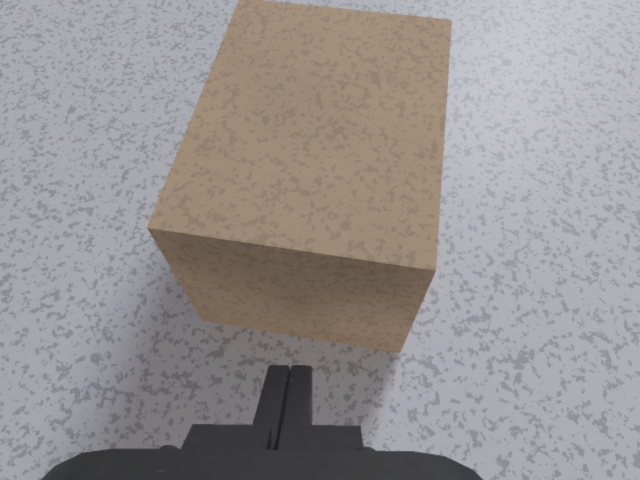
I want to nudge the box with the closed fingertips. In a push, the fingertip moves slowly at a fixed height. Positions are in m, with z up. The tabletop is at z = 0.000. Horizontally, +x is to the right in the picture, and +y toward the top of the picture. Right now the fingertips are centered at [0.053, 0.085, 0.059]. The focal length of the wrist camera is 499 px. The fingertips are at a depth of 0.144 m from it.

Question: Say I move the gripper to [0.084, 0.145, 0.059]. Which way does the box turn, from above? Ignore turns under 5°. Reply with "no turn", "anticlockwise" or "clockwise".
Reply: anticlockwise

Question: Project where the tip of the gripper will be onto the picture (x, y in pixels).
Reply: [385, 215]
